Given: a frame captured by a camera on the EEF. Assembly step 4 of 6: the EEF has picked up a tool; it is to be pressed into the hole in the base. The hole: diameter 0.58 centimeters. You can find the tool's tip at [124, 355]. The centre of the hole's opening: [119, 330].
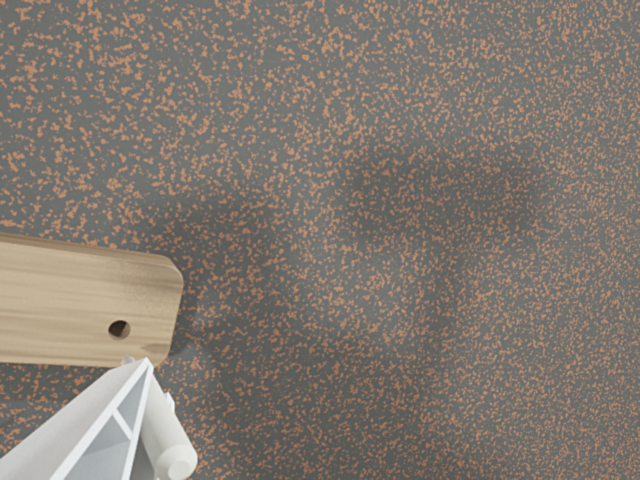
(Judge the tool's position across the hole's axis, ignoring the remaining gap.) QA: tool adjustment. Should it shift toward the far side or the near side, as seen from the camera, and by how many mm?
Near side, 4.6 mm
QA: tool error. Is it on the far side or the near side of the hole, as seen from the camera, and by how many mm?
Far side, 4.6 mm
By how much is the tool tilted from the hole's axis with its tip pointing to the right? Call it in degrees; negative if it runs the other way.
-4
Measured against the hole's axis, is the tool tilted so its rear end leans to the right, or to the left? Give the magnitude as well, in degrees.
Right, 4°
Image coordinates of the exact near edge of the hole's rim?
[116, 320]
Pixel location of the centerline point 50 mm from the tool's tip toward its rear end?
[173, 457]
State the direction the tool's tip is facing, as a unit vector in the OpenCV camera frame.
[-0.49, -0.19, 0.85]
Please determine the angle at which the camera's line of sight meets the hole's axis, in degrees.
22°
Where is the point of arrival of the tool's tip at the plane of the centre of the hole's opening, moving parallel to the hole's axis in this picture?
[122, 345]
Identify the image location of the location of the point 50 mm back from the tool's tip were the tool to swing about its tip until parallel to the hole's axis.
[154, 466]
